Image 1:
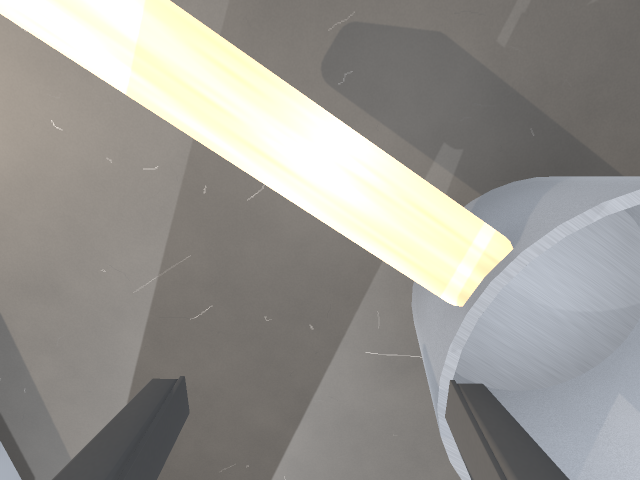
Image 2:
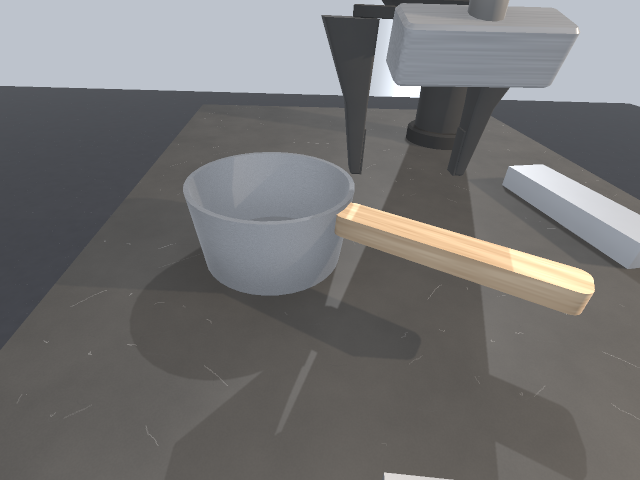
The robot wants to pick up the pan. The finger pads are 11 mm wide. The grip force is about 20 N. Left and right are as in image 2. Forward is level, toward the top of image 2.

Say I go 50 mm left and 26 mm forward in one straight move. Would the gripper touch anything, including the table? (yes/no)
no
